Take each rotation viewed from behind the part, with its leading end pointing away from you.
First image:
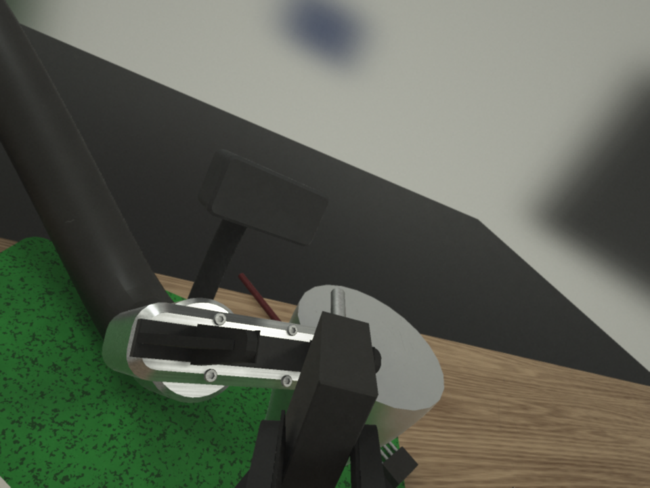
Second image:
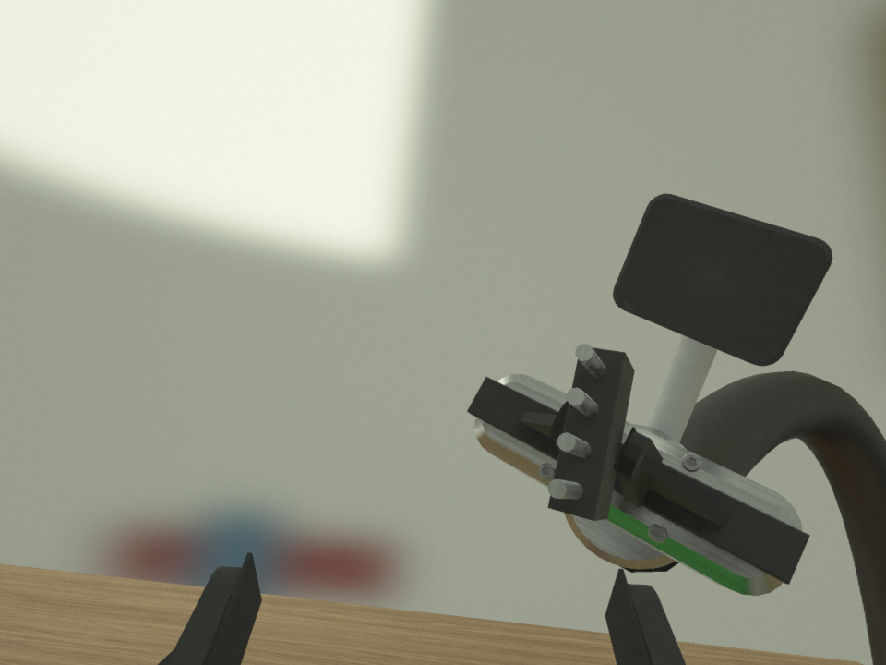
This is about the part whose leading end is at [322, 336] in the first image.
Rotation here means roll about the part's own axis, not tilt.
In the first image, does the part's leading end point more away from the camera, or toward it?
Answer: away

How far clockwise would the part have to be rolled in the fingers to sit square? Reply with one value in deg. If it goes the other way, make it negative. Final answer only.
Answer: -14.6
